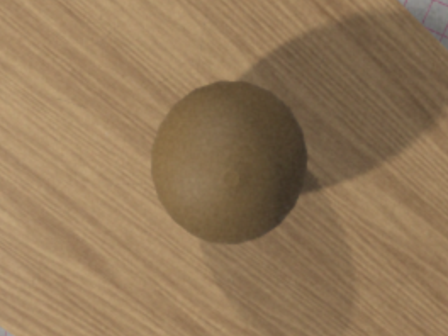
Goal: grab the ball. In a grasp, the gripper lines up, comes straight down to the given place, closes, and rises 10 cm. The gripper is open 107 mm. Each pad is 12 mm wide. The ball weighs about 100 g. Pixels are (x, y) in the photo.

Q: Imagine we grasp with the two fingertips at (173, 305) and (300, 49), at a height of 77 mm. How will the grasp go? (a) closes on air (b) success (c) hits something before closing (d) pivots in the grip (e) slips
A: a
